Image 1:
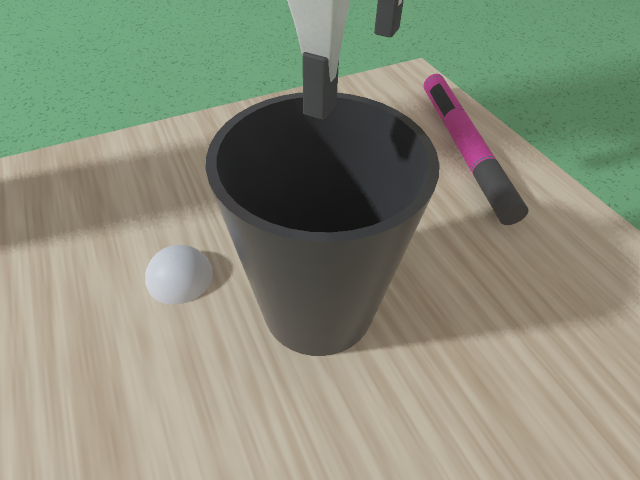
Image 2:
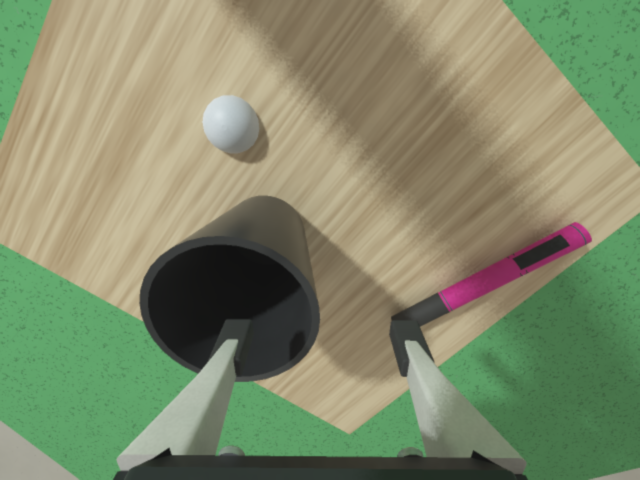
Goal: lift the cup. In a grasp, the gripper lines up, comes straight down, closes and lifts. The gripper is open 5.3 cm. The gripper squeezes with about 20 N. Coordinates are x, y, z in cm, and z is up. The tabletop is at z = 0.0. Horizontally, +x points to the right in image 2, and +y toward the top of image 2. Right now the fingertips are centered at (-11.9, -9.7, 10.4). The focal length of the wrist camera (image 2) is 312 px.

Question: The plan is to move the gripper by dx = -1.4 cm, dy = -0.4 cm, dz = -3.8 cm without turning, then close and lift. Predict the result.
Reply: It's held firmly, and lifts cleanly.
